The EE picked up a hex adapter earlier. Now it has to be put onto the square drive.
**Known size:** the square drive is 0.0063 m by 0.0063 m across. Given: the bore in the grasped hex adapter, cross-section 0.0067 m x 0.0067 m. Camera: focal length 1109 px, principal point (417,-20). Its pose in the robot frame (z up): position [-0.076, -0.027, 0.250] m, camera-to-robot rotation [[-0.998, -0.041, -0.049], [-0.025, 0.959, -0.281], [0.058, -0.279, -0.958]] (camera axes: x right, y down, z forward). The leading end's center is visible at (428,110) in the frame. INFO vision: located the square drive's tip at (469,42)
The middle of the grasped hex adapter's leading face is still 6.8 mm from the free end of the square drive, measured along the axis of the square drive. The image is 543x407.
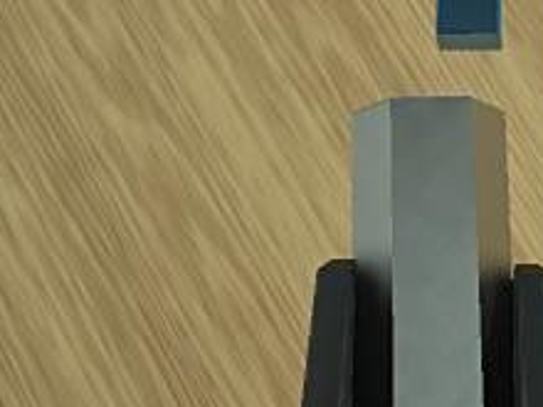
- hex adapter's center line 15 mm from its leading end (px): (432,269)
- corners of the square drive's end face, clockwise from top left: (434,34), (500,33), (502,50), (440,50)
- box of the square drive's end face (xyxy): [434, 33, 502, 50]
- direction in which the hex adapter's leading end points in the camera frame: [-0.02, -0.95, 0.32]
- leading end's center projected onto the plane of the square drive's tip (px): (429,42)
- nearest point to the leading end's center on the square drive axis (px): (468,110)
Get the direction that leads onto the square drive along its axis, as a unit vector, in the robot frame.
[0.00, -1.00, -0.04]
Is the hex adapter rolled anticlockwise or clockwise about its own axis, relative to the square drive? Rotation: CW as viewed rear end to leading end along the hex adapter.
clockwise
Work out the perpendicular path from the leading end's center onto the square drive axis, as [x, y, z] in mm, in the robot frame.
[-3.9, 0.0, 0.4]
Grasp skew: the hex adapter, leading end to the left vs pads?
yes
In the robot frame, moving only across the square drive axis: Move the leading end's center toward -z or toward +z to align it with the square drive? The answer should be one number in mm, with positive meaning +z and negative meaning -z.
0.4
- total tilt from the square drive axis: 2.5°
